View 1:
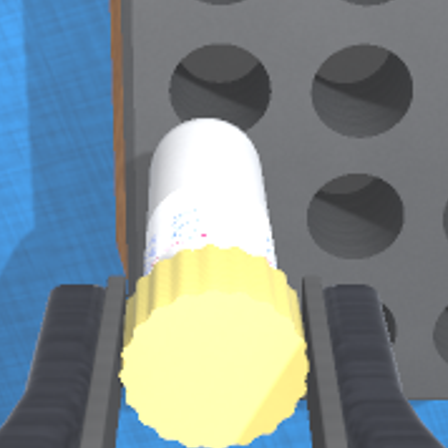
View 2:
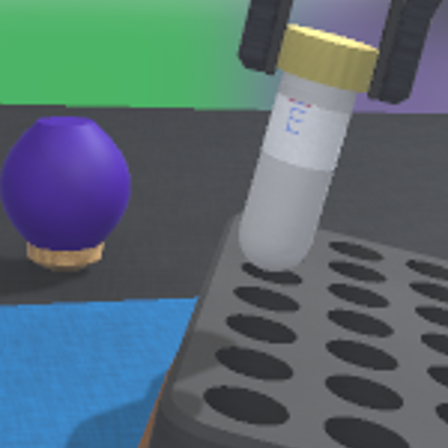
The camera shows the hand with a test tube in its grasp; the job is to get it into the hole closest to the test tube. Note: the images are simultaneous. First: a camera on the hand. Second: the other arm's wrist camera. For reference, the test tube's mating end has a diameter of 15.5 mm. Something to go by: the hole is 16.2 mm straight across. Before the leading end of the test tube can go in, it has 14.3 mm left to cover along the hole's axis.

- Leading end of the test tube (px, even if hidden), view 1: [204, 148]
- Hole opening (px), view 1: [220, 91]
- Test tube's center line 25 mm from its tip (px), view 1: [208, 240]
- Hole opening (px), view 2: [261, 328]
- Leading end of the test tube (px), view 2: [265, 268]
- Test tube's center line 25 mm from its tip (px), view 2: [298, 156]
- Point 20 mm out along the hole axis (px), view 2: [283, 242]
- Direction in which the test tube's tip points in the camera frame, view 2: [-0.25, 0.93, 0.26]
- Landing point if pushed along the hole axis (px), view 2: [249, 330]
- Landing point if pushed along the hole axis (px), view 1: [205, 107]
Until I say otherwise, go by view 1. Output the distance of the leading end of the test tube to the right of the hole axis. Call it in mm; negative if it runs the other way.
-2
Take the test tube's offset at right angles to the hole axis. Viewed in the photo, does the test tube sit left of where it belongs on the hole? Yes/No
Yes
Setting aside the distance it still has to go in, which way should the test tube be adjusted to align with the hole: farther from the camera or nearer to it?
Nearer
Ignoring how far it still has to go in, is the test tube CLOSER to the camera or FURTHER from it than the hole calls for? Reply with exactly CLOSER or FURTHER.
FURTHER
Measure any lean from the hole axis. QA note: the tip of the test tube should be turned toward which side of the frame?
Right
